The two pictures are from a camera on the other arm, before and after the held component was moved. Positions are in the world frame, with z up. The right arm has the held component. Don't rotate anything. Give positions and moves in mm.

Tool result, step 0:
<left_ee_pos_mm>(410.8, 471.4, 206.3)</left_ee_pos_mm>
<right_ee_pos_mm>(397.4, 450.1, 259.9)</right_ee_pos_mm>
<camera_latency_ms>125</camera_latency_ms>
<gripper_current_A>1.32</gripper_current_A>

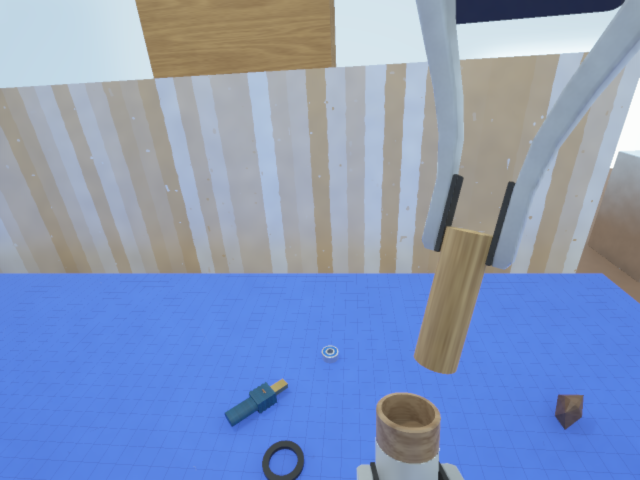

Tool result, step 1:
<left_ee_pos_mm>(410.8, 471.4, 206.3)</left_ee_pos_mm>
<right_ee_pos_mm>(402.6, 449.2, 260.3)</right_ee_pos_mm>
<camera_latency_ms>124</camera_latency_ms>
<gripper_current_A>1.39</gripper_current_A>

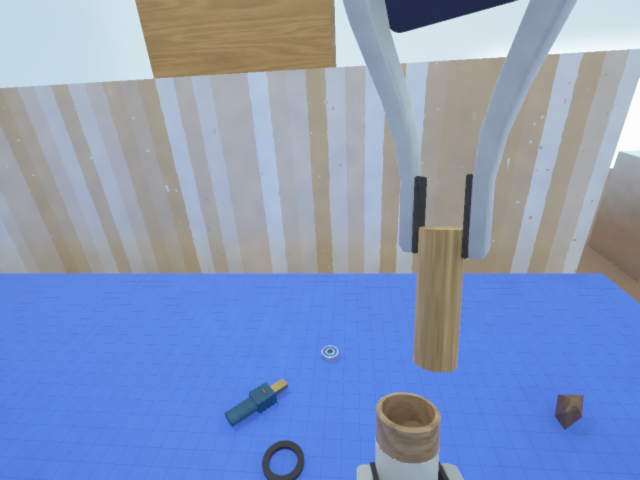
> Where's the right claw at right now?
(402.6, 449.2, 260.3)
